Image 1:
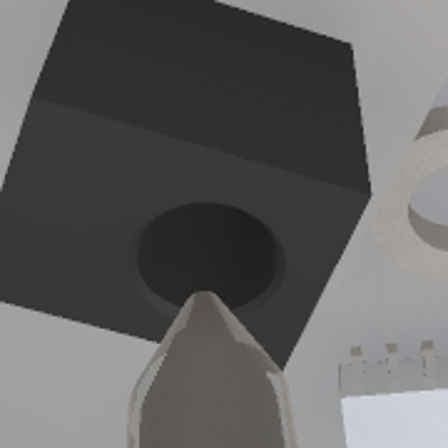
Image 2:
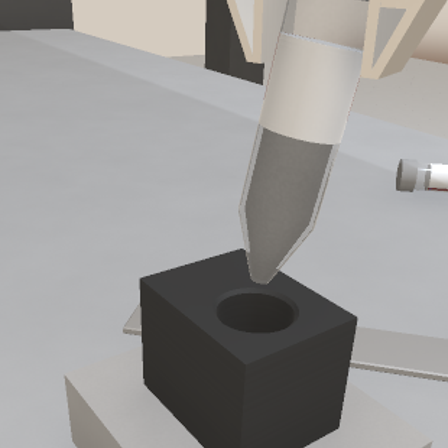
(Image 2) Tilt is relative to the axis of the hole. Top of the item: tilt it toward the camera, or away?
Toward
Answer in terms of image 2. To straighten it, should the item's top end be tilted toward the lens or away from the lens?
Toward the lens, 4 degrees.
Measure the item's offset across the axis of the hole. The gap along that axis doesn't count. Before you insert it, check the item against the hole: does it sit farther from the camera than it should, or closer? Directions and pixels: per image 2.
Farther
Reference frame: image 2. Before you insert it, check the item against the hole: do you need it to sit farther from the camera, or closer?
Closer
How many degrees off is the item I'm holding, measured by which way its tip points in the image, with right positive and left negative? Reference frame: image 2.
-10°
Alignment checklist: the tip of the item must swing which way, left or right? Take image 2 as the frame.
right
